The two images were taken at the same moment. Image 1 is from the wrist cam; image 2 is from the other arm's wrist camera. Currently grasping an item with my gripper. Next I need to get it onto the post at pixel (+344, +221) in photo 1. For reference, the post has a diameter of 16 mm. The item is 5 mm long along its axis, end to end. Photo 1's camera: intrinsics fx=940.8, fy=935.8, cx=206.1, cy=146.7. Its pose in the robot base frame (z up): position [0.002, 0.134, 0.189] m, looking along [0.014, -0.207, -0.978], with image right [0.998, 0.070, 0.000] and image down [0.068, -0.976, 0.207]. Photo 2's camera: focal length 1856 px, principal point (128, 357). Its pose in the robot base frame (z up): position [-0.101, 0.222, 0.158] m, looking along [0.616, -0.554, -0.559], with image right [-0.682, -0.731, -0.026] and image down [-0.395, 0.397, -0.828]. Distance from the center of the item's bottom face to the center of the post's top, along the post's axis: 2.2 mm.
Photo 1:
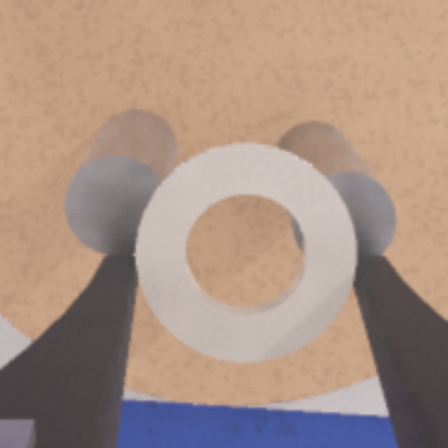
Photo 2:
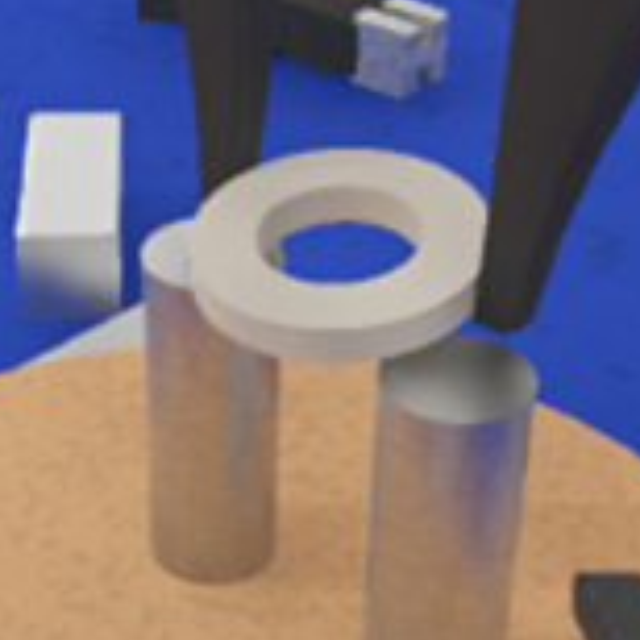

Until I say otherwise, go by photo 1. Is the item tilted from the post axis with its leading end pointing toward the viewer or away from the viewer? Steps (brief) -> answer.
If it were straight, the item would be seen about 18° from end-on
It's seen about 11° from end-on
Its back end leans 18 - 11 = 7° toward the viewer, so its leading end points away from the viewer
=> away
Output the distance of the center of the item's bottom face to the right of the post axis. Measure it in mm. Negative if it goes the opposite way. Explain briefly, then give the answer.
Leading end at (244, 248), post at (344, 221)
Gap along the axis ≈ 2.2 mm
Pushed straight on, it lands at (244, 244)
Its miss has a component of 101.9 px to the left
Scale that way ≈ 6.54 px/mm
Offset = 101.9 / 6.54 = 15.6 mm
=> -15.6
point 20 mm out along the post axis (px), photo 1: (365, 264)
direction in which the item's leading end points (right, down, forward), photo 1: [0.00, -0.08, 1.00]
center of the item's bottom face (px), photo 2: (340, 269)
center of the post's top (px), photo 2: (212, 253)
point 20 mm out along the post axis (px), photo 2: (212, 91)
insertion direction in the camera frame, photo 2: [0.03, 0.83, 0.56]
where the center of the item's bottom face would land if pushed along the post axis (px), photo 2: (339, 286)
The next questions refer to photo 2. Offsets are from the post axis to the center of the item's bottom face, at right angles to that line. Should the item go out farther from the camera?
Yes
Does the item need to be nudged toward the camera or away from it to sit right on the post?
Away from it
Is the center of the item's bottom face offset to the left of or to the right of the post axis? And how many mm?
14.1 mm right
